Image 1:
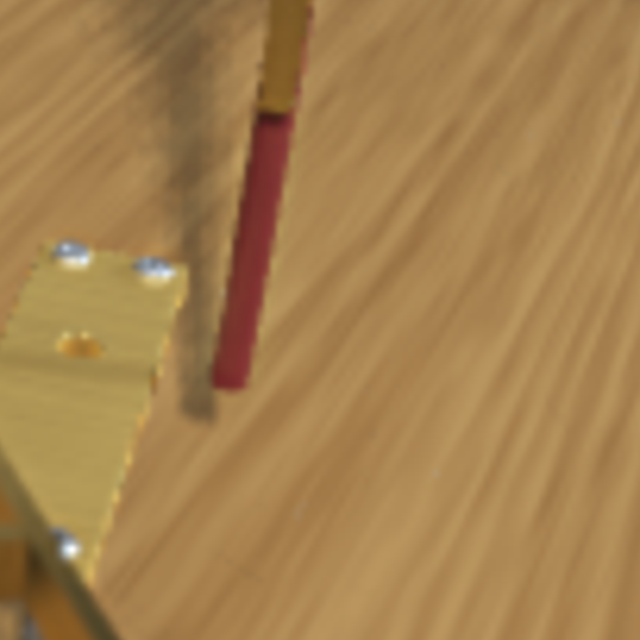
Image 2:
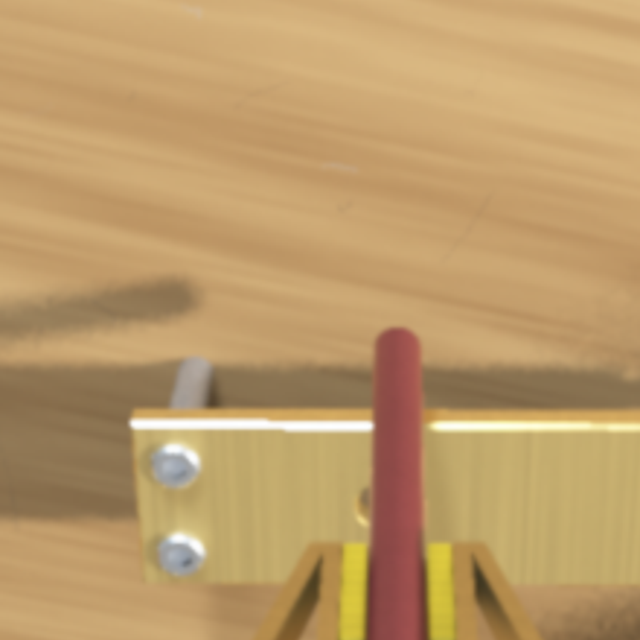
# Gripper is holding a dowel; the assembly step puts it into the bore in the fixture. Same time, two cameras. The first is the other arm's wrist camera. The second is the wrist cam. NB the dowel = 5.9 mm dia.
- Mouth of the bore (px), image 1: [81, 346]
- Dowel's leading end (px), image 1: [228, 381]
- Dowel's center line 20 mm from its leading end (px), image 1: [249, 264]
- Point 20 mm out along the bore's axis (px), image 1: [96, 230]
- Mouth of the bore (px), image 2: [381, 506]
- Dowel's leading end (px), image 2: [397, 348]
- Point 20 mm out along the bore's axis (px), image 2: [379, 594]
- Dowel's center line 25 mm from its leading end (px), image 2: [397, 448]
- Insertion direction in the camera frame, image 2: [0.00, -0.46, 0.89]
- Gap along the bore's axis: 0.2 mm
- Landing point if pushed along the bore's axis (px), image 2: [397, 347]
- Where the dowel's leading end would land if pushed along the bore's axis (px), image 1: [228, 382]
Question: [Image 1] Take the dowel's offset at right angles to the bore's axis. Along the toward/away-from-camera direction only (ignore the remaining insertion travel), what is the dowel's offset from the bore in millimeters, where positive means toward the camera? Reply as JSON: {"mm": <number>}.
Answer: {"mm": 3.9}
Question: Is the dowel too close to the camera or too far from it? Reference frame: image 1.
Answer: Too close
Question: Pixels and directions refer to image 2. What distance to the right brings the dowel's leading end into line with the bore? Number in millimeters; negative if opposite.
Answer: -1.9
